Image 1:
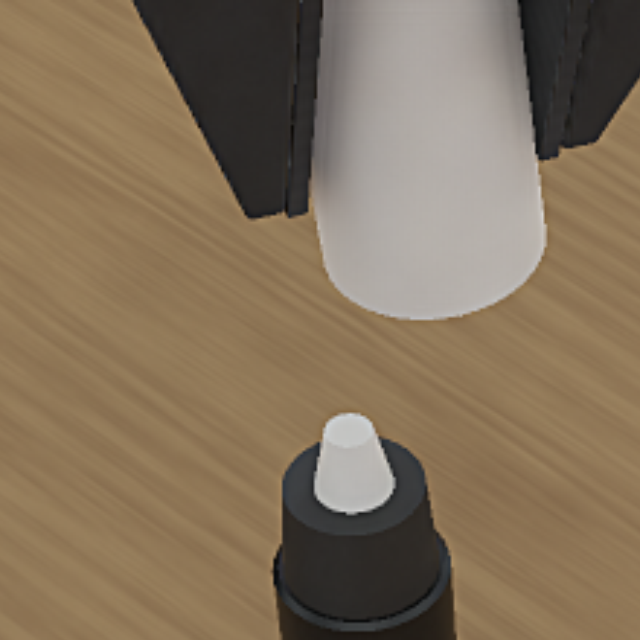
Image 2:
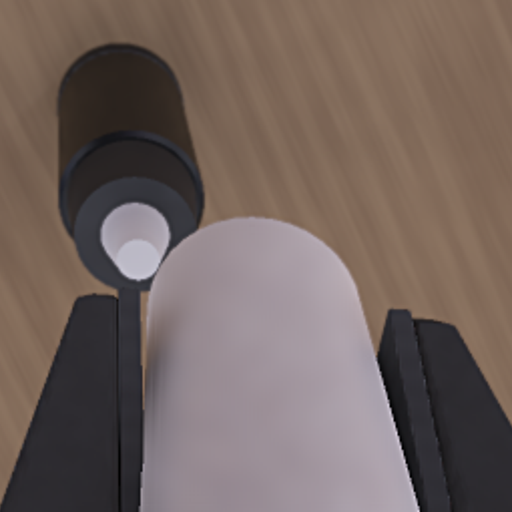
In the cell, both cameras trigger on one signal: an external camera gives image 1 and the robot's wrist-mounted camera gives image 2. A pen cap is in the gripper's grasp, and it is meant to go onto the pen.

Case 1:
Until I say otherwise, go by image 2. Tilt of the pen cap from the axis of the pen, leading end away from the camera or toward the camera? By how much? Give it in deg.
1 degree away

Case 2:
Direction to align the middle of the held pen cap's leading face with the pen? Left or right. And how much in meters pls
0.0101 m left

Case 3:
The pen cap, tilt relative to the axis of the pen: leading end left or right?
right

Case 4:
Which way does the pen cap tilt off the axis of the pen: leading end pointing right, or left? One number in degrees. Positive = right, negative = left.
4
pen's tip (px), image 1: [348, 430]
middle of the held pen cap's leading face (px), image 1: [434, 245]
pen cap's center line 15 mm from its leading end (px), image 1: [414, 111]
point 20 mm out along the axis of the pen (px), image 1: [332, 261]
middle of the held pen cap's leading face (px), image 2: [253, 316]
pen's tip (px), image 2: [138, 259]
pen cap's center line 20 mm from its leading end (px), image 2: [265, 416]
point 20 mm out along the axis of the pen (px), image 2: [148, 343]
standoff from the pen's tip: 0.0172 m
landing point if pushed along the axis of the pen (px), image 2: [234, 246]
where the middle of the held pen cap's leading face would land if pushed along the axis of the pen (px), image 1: [444, 389]
